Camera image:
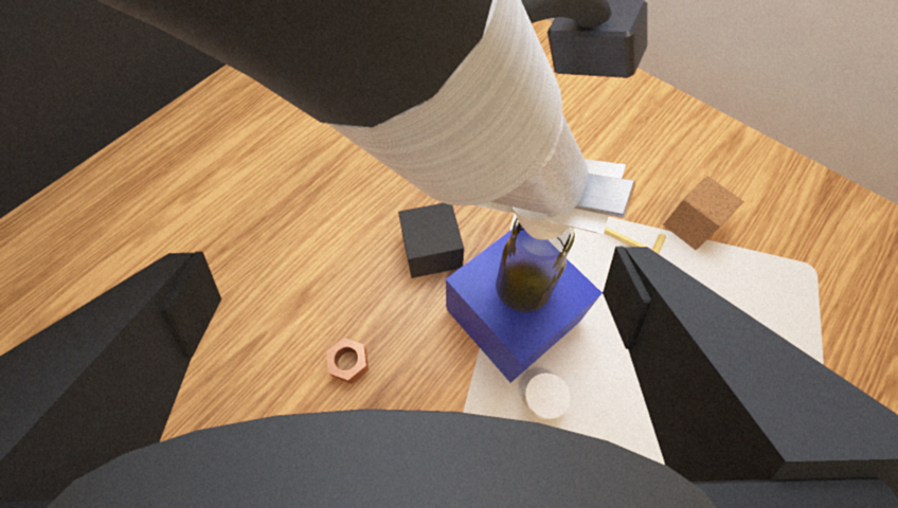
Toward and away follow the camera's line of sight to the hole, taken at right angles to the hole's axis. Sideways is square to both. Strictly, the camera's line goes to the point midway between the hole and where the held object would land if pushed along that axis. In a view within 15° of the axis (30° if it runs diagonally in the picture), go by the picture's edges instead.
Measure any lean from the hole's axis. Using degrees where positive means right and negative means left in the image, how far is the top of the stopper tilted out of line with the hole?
-19°

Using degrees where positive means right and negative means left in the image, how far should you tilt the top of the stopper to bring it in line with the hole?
19°

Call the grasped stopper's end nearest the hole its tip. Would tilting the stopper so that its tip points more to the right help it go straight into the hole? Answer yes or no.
no
